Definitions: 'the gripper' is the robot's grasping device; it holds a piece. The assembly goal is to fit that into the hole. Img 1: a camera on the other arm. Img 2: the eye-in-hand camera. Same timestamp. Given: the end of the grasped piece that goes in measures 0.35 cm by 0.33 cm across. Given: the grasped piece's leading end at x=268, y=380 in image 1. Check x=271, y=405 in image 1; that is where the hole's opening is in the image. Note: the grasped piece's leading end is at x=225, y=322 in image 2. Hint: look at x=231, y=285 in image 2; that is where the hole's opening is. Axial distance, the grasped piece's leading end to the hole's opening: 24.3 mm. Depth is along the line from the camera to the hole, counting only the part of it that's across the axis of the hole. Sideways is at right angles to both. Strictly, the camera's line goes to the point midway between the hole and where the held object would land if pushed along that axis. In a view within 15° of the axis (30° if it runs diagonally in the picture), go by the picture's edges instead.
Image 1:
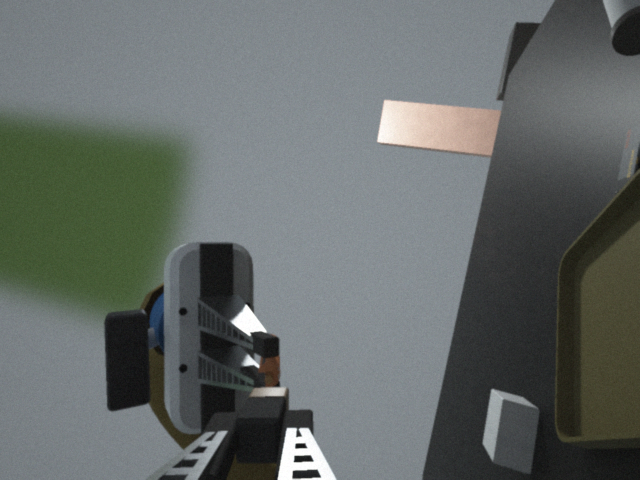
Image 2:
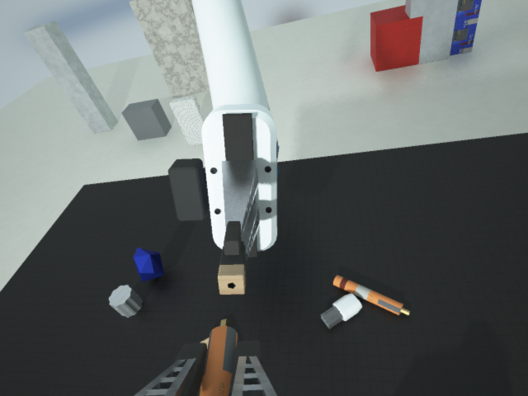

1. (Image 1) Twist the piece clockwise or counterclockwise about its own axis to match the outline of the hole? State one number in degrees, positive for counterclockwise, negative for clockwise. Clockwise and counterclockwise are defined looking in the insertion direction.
0.0
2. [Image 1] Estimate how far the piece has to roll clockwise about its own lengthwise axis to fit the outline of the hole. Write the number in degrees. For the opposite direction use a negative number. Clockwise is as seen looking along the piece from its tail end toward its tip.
0.0
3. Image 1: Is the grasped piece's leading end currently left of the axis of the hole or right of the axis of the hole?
Left
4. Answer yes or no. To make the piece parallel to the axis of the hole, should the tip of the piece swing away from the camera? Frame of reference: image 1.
Yes
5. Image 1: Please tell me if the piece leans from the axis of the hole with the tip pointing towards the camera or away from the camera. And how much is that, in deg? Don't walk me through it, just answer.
Towards, 4.5 deg
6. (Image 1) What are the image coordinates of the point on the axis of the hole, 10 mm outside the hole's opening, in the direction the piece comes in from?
x=275, y=394
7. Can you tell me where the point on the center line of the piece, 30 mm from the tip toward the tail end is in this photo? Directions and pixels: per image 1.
x=270, y=360
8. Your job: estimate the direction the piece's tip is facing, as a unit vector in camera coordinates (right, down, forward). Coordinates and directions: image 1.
[0.11, -0.06, -0.99]
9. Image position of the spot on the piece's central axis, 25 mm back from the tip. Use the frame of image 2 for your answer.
x=218, y=379
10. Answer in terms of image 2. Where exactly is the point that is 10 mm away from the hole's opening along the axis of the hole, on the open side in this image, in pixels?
x=229, y=302
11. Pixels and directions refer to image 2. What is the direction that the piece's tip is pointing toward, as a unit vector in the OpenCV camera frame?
[-0.03, -0.35, 0.94]
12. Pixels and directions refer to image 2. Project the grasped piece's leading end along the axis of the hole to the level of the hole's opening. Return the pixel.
x=230, y=278
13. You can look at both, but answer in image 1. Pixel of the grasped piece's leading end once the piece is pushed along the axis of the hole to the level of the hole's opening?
x=256, y=404
